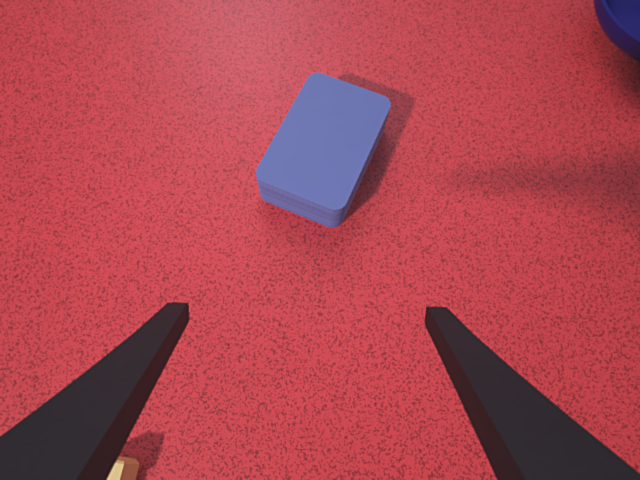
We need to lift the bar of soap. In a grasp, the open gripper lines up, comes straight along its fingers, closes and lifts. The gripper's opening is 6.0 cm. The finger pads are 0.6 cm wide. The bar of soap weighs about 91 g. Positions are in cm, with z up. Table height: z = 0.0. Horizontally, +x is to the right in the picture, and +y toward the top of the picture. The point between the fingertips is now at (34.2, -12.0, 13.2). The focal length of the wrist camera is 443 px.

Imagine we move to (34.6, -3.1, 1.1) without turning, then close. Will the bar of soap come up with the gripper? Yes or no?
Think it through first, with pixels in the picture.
Open fingertips: (263, 205) and (366, 207)
Their height above the table: 1.1 cm
Way in: clear.
The fingers overlap it by 1.6 cm from their tips.
They meet a corner or a slope.
That's too steep for friction to hold.
Answer: No

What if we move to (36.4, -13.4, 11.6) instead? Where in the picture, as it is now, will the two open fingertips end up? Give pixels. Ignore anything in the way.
(276, 375) and (493, 378)

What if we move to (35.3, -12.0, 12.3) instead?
(236, 317) and (456, 321)

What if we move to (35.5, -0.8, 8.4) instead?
(271, 85) and (405, 89)

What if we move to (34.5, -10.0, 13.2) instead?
(207, 238) and (429, 242)

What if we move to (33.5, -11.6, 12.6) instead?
(169, 302) and (393, 305)

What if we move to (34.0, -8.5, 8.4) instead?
(223, 247) and (380, 250)
